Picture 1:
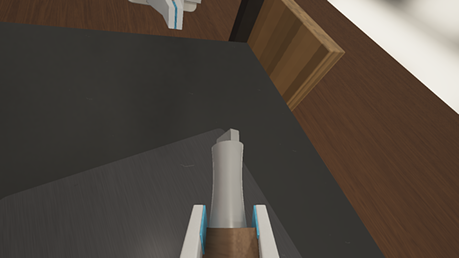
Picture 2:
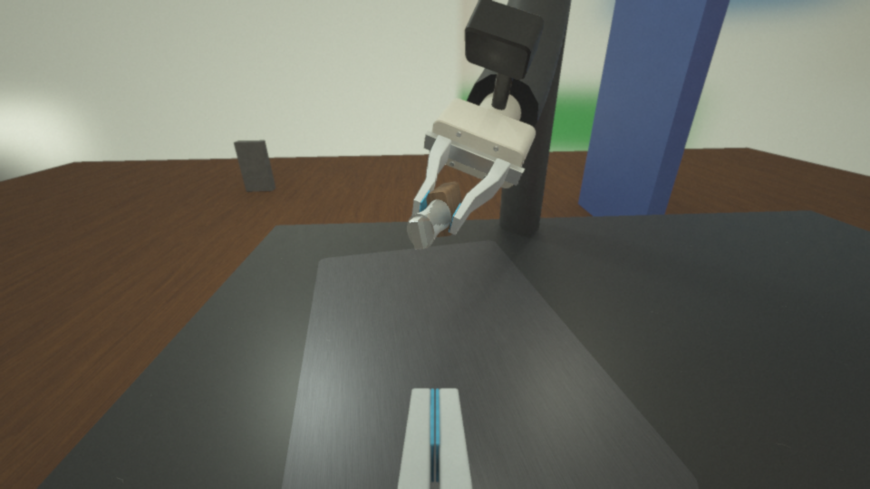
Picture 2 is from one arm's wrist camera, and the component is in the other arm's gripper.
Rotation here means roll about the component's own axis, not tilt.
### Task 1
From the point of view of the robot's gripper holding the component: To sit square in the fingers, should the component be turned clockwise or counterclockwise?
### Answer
counterclockwise

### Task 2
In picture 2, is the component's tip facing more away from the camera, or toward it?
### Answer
toward
